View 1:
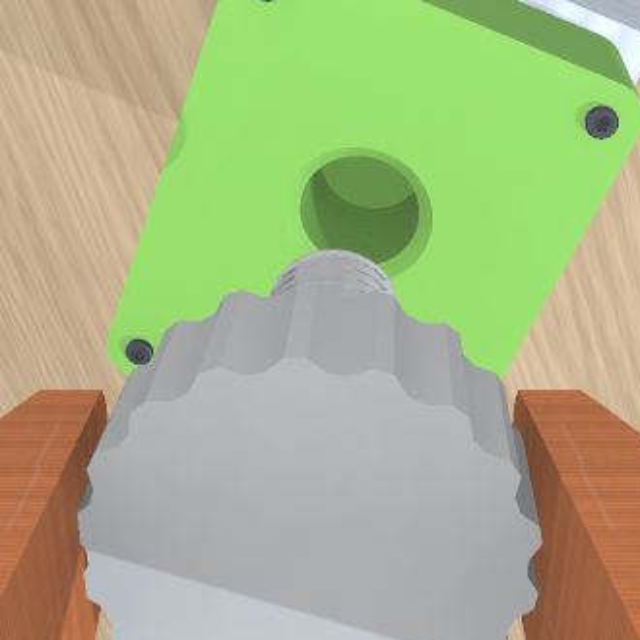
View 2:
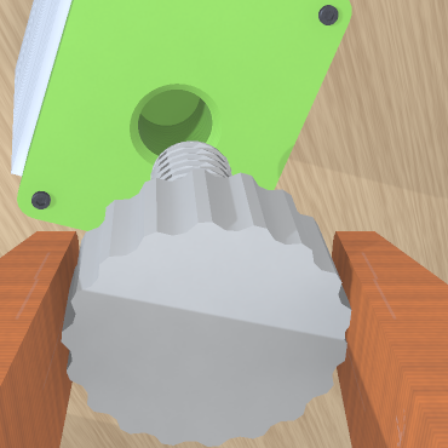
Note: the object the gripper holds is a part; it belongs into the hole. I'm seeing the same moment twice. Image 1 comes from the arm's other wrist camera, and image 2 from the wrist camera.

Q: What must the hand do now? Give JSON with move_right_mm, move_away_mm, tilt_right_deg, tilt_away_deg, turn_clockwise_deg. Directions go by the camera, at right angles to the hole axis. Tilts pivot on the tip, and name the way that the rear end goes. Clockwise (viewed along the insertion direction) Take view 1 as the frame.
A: {"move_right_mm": 0.1, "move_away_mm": -0.4, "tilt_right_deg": -3, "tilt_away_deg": 3, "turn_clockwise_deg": 0}
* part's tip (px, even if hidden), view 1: [334, 305]
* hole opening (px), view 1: [357, 217]
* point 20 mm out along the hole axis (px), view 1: [341, 281]
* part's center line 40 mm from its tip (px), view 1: [310, 509]
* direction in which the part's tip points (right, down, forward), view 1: [0.07, -0.42, 0.90]
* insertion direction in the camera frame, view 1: [0.14, -0.45, 0.88]
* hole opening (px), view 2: [176, 128]
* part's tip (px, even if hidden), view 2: [190, 175]
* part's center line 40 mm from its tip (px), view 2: [205, 310]
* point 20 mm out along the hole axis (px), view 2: [186, 165]
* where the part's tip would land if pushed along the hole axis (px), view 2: [177, 126]
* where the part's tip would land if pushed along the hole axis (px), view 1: [356, 220]

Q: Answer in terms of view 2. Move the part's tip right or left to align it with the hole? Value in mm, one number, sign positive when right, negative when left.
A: 0
